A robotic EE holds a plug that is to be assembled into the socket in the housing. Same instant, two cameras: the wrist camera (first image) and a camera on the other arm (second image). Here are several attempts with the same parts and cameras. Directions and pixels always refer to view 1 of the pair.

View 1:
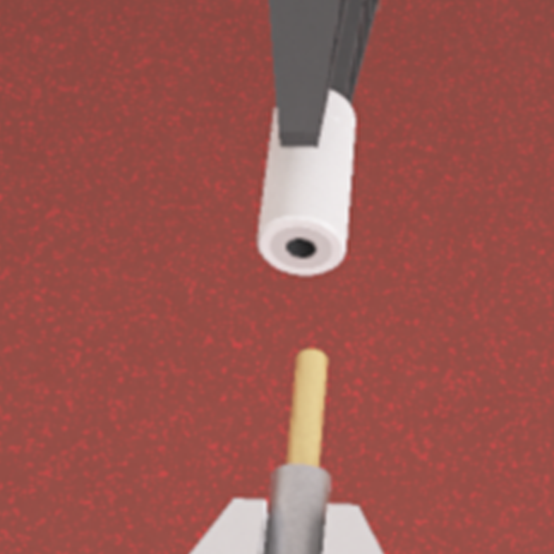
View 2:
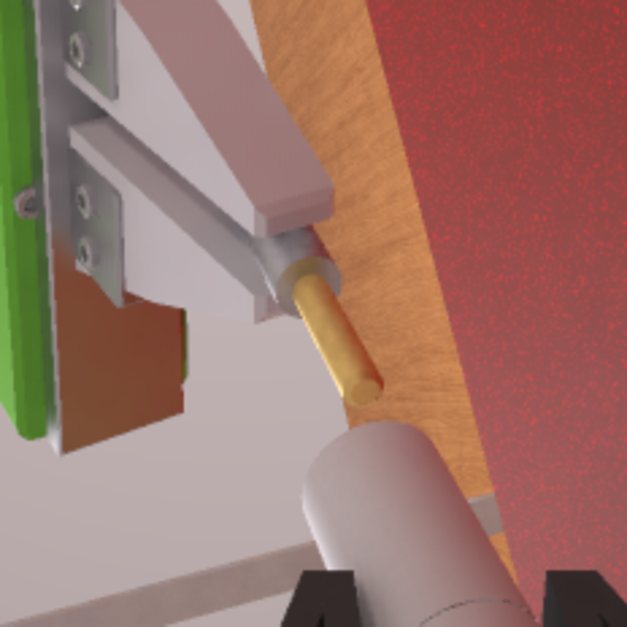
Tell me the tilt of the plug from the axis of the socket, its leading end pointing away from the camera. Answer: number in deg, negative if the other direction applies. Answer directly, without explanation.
0
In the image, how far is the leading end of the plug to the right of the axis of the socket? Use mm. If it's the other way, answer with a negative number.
2.8
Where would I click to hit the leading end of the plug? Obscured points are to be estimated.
(312, 354)

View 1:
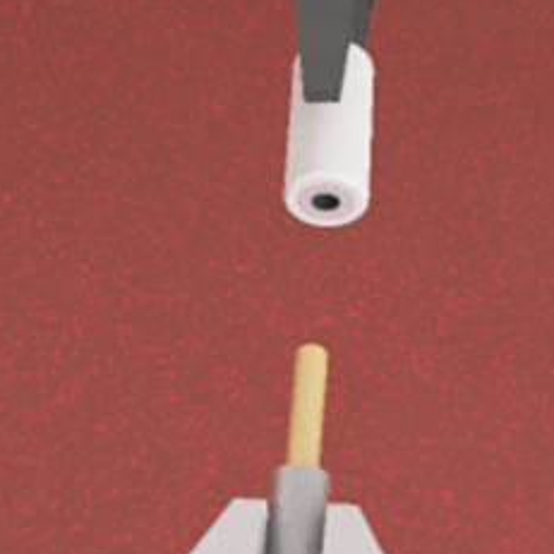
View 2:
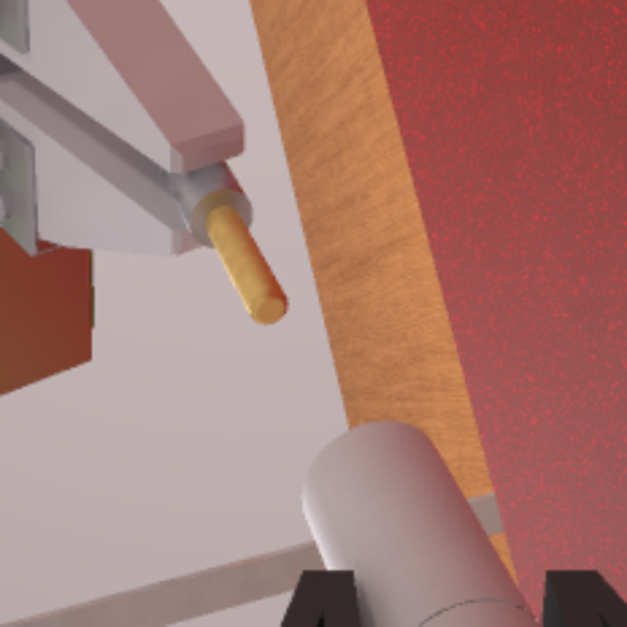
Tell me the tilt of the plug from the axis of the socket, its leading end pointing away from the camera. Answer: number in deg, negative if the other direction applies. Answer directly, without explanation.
2
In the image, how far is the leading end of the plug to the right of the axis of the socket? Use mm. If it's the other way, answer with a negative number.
-0.6
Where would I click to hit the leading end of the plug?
(312, 349)

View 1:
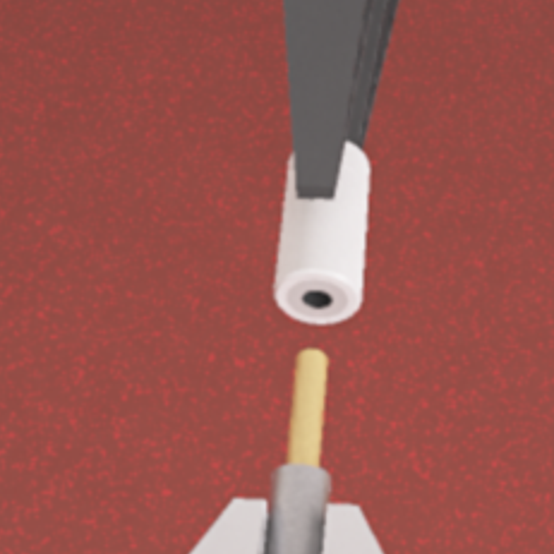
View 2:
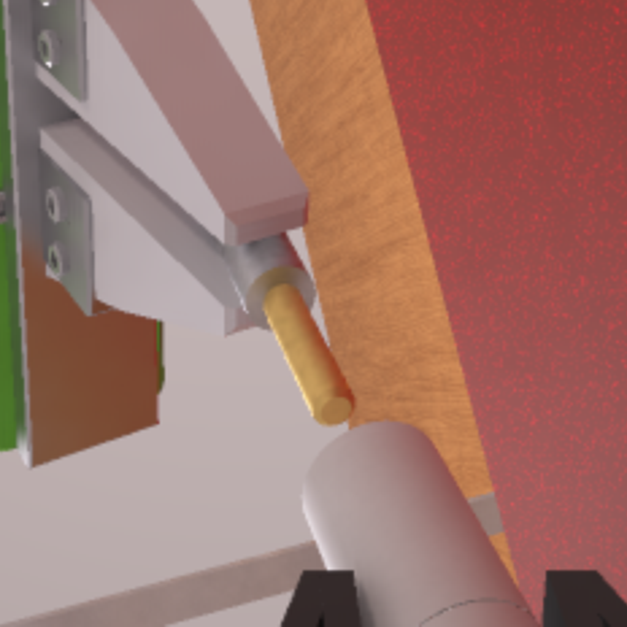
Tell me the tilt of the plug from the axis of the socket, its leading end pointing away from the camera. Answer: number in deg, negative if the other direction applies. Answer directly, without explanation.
0
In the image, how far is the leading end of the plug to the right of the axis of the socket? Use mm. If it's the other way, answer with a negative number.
0.0
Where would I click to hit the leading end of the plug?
(312, 354)

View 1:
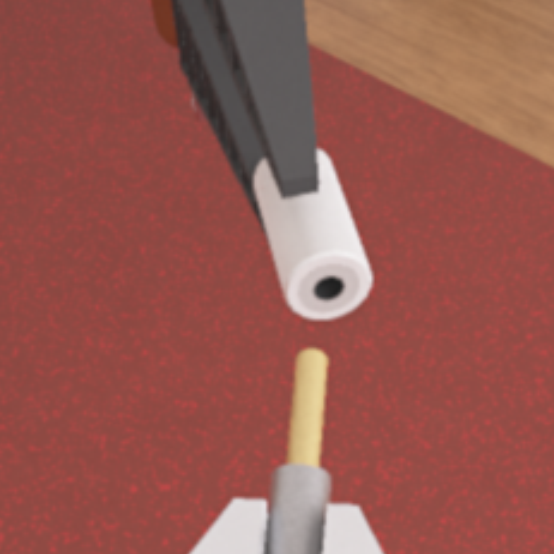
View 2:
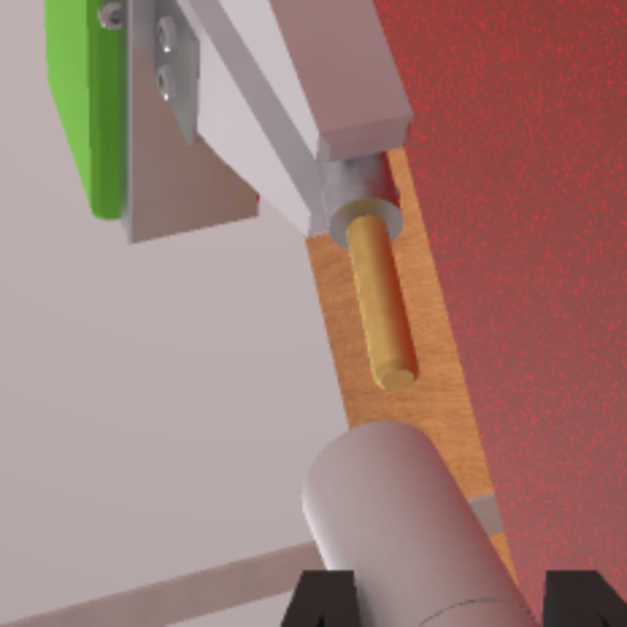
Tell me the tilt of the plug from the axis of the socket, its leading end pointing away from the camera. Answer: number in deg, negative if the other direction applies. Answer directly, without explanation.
-6
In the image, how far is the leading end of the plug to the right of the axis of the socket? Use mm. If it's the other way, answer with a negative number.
-4.6
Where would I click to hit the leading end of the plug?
(312, 354)

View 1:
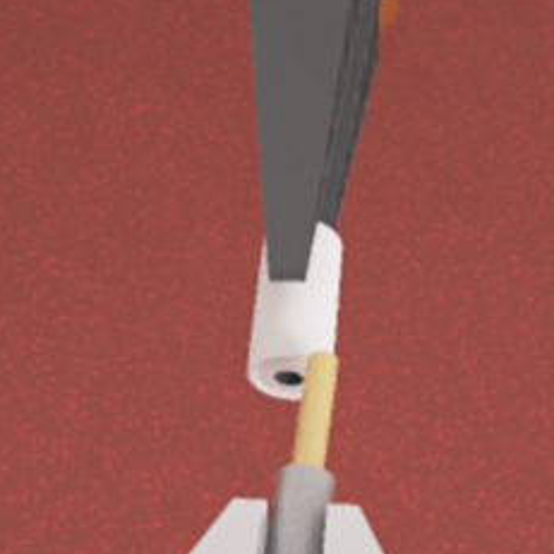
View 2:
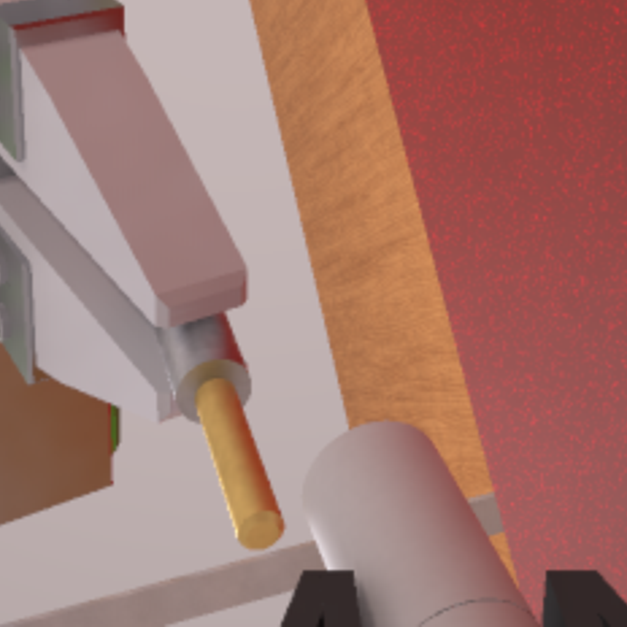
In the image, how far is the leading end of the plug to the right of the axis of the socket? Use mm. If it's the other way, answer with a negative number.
4.3
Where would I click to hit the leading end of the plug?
(323, 356)
